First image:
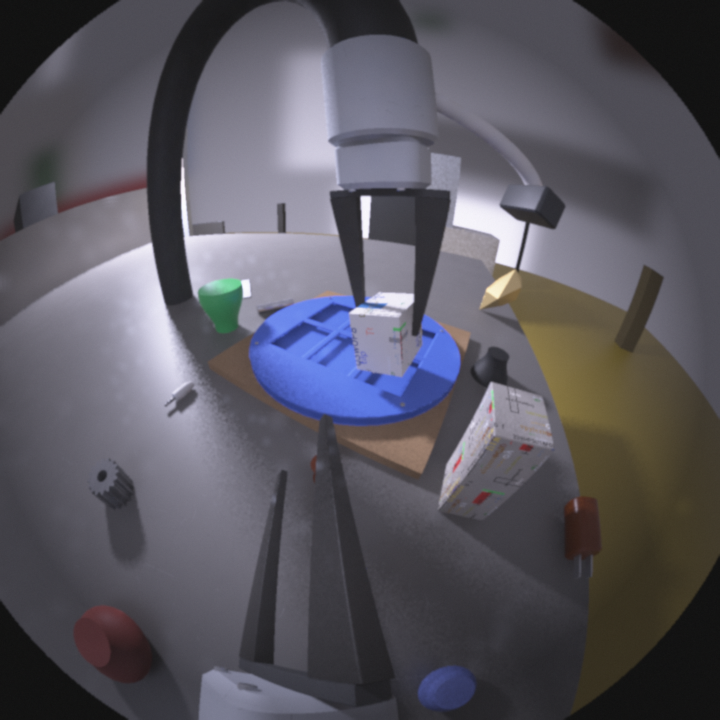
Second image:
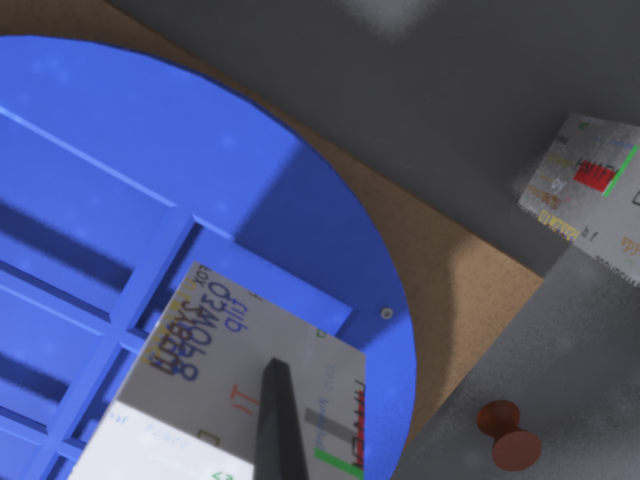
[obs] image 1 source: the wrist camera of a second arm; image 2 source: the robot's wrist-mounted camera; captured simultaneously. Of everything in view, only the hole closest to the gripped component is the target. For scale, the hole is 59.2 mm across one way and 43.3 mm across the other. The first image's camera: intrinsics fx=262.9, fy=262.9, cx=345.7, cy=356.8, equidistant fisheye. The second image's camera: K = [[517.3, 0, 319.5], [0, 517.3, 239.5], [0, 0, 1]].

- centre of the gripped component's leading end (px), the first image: [391, 356]
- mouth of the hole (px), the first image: [390, 368]
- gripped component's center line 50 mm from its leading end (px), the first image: [387, 303]
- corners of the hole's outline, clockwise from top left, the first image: [382, 347], [421, 360], [400, 396], [355, 378]
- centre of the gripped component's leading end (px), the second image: [250, 352]
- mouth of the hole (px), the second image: [244, 319]
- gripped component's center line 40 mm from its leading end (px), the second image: [215, 468]
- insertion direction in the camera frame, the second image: [-0.04, -0.34, 0.94]
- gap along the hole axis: 16.5 mm
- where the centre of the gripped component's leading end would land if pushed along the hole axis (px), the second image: [254, 325]
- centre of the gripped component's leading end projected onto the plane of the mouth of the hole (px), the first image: [389, 371]

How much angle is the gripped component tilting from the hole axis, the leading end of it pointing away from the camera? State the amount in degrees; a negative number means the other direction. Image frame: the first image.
-5

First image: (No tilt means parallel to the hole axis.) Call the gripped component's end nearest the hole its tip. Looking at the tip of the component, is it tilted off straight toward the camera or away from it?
Toward

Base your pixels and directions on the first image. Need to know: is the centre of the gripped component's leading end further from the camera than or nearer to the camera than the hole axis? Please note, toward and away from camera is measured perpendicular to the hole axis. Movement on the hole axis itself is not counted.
nearer

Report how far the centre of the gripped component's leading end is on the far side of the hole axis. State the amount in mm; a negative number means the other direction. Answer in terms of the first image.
-3.7

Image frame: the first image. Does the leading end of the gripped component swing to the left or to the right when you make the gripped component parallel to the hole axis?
left

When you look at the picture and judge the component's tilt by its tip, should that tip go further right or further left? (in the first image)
The tip should go further left.

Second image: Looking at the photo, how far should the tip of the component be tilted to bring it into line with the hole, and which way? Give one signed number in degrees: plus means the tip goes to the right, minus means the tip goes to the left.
-5°

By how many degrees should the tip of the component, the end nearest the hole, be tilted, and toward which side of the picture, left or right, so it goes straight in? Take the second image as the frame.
5° to the left

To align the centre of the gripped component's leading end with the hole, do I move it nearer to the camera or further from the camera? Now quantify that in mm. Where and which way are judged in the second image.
nearer, 1.6 mm
